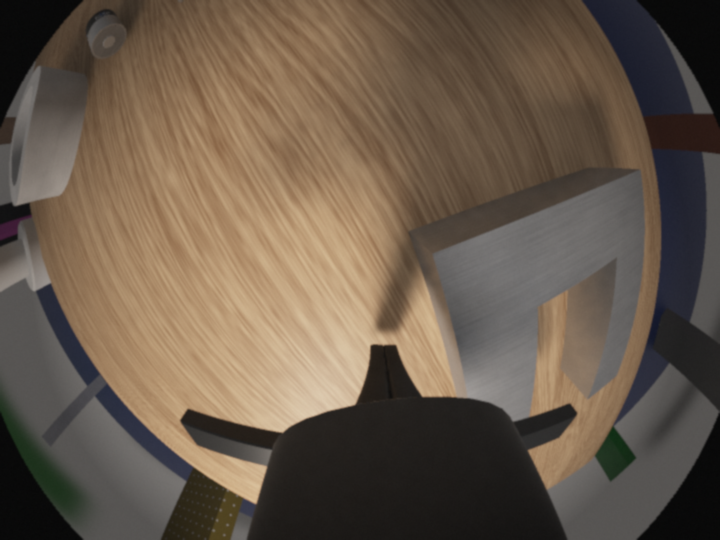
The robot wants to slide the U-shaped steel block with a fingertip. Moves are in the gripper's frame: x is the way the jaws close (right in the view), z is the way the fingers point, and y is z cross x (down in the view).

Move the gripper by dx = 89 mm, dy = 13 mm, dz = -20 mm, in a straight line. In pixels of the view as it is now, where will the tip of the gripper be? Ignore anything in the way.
(558, 377)

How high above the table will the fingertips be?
24 mm

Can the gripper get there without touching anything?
No
